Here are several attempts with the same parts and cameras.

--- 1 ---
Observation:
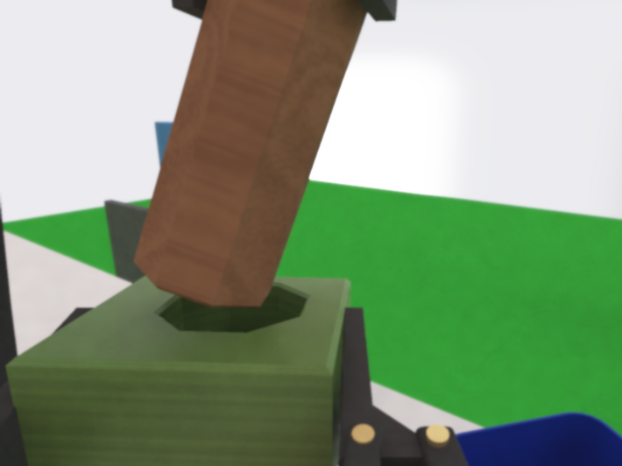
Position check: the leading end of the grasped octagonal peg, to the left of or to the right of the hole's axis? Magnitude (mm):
8.1 mm left
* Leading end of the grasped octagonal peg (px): (204, 281)
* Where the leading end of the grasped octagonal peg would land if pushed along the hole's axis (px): (206, 309)
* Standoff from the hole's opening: 8.2 mm

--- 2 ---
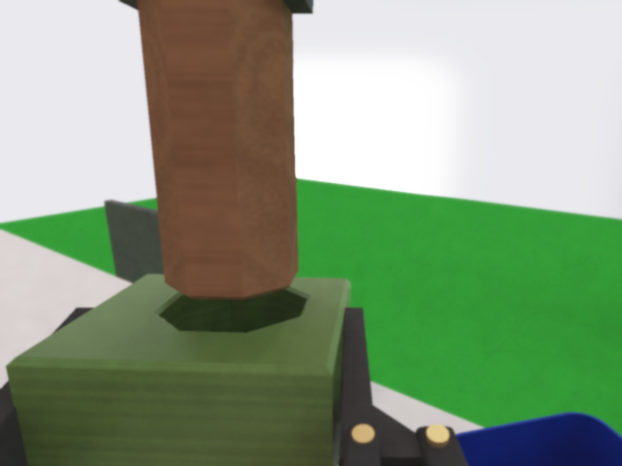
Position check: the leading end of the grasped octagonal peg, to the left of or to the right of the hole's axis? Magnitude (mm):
0.0 mm
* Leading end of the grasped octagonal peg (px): (234, 280)
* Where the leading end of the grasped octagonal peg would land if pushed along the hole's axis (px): (236, 303)
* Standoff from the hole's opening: 6.9 mm

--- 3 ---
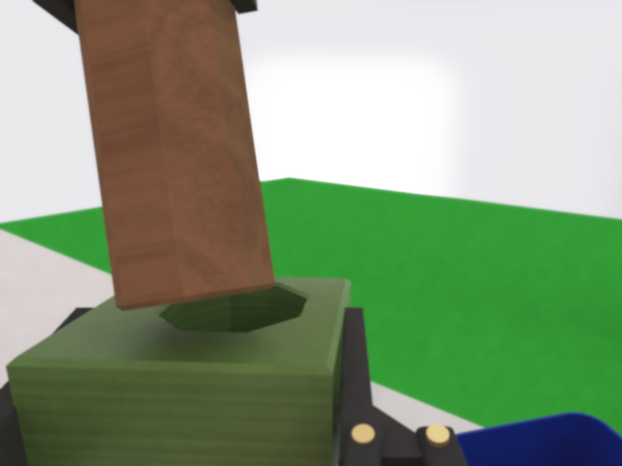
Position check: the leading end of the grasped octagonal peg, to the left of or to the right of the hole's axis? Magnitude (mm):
9.5 mm left
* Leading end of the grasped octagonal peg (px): (198, 299)
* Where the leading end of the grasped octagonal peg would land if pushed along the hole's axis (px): (201, 334)
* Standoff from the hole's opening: 9.1 mm

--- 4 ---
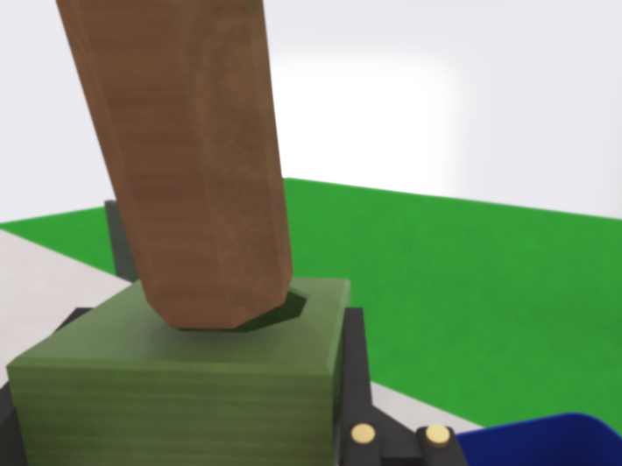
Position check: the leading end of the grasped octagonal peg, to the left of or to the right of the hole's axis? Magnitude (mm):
3.0 mm left
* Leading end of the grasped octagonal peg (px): (224, 290)
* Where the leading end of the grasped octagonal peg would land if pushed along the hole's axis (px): (226, 320)
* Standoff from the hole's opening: 8.3 mm

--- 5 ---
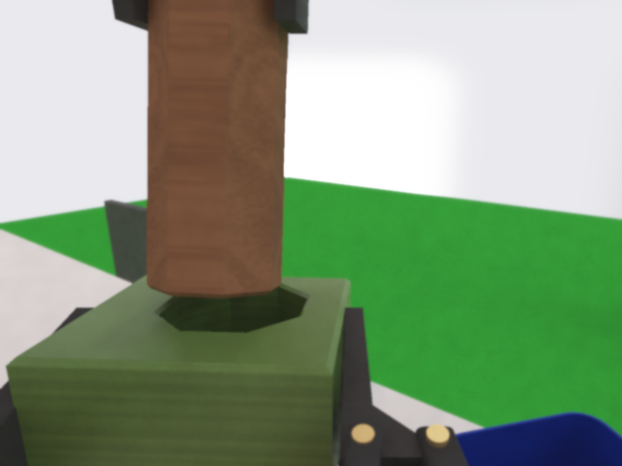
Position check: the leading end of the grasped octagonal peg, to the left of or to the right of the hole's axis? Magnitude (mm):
5.1 mm left
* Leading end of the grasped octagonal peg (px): (217, 288)
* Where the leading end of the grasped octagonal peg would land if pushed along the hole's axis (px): (218, 303)
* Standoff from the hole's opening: 4.5 mm

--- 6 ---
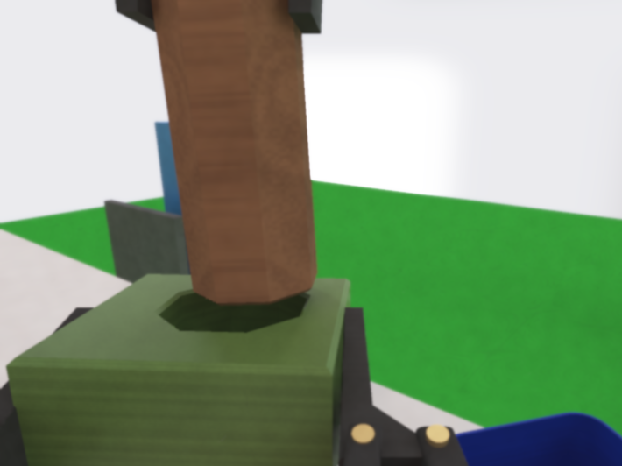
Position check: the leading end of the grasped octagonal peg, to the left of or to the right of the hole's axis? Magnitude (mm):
6.6 mm right
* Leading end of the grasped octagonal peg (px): (258, 284)
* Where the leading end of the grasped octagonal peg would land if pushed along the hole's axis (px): (258, 296)
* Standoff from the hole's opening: 3.5 mm

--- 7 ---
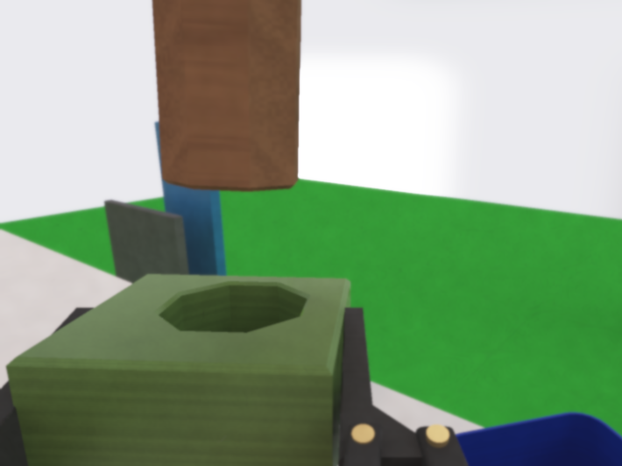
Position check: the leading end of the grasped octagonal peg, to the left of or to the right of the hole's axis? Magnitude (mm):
1.4 mm right
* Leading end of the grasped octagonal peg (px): (234, 183)
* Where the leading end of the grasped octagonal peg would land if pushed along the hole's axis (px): (241, 300)
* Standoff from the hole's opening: 34.2 mm

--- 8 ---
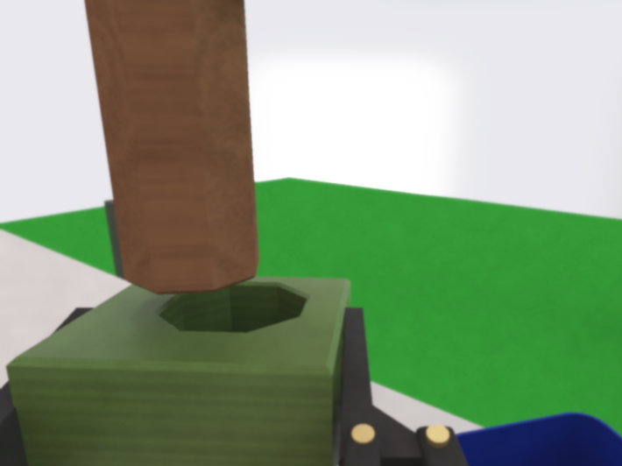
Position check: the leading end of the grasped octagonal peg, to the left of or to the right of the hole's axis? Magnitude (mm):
10.3 mm left
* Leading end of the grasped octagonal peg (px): (196, 273)
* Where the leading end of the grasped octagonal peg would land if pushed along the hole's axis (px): (199, 302)
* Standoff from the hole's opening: 8.9 mm
